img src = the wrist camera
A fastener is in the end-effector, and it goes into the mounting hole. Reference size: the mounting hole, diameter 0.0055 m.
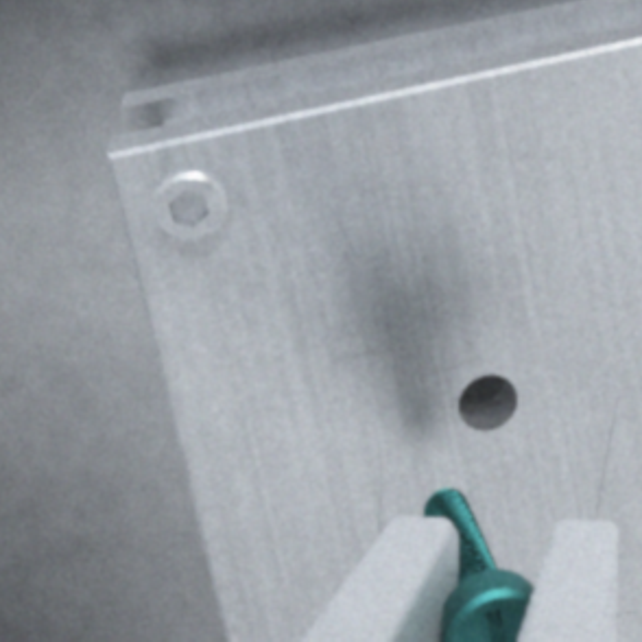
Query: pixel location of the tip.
x=445, y=509

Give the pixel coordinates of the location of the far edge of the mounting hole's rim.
x=495, y=428

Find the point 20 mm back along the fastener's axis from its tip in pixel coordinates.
x=486, y=612

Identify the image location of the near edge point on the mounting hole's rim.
x=480, y=376

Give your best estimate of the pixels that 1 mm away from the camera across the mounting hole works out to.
9.8

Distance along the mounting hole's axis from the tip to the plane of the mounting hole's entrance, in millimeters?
8 mm

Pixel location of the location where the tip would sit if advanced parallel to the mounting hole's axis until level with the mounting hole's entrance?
x=433, y=463

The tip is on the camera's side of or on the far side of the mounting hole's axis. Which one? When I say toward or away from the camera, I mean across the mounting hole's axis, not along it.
far side

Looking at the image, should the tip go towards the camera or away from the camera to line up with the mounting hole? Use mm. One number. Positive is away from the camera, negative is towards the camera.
-4

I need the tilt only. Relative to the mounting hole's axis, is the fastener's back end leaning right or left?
right

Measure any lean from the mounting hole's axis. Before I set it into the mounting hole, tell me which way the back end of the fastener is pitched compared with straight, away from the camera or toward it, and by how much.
Toward the camera by 8.3°

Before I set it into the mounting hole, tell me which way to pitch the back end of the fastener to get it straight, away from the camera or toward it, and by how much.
Away from the camera by 8.3°
